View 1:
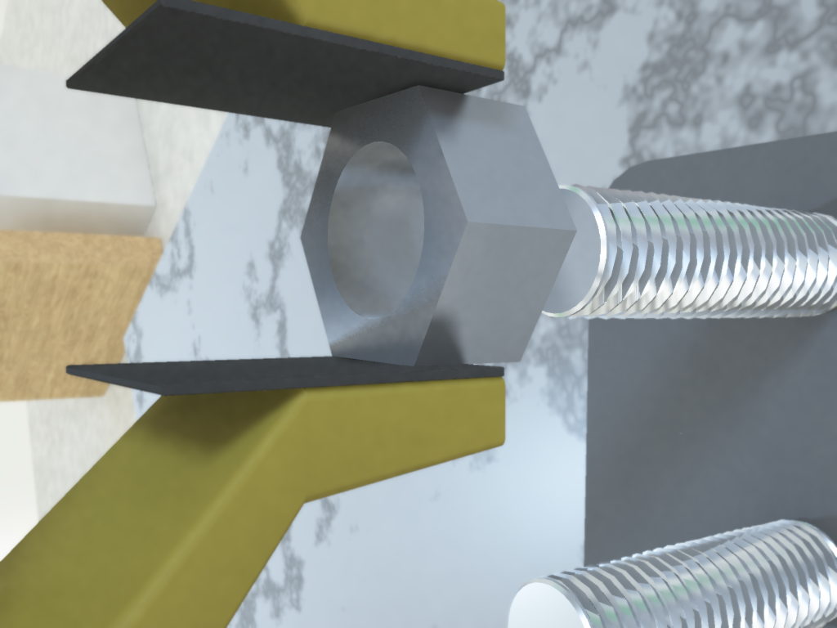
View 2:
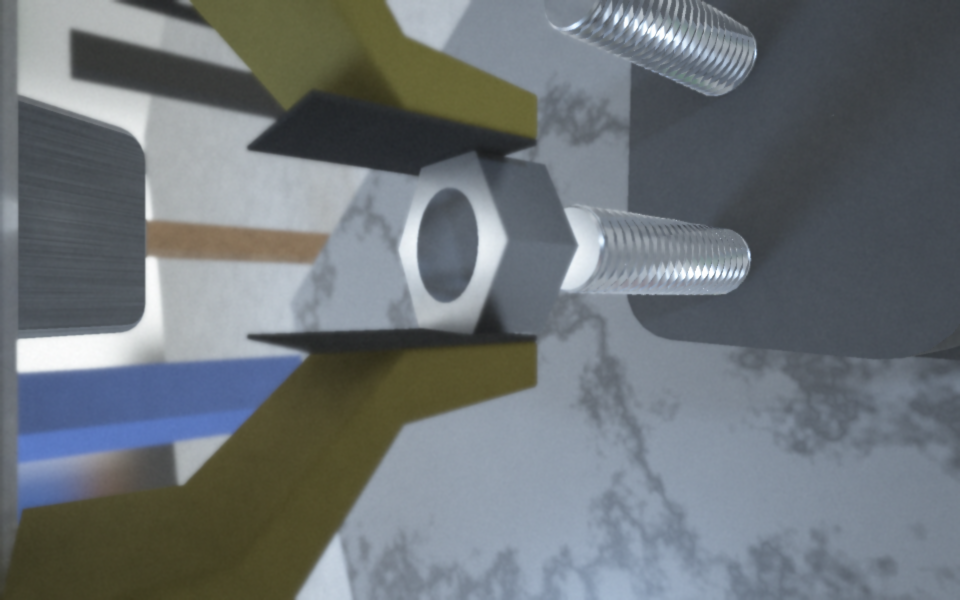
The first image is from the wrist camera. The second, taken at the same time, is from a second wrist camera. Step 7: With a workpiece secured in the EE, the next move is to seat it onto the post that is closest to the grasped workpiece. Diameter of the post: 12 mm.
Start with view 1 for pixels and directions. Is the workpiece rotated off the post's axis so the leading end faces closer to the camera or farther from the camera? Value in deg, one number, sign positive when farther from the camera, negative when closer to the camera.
2
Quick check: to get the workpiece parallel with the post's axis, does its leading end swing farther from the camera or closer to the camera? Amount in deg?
closer, 2°
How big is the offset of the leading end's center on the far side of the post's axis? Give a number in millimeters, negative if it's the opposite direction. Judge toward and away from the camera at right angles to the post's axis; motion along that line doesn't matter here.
0
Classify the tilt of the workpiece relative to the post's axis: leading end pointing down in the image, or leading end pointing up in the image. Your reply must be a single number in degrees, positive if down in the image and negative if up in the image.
0
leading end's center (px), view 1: (477,237)
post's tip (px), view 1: (555,251)
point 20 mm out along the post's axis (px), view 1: (355,240)
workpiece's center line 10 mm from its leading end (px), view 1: (374,230)
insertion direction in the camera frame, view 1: [0.83, 0.00, 0.56]
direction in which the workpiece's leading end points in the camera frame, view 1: [0.81, 0.00, 0.59]
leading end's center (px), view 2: (514,250)
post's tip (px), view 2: (567,248)
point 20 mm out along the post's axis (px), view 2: (443,238)
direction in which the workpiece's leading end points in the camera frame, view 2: [0.81, 0.00, 0.59]
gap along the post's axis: 9 mm
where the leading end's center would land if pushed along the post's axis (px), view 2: (564,254)
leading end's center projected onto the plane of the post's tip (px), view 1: (559,243)
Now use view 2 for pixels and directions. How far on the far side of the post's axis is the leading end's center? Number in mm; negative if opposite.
0
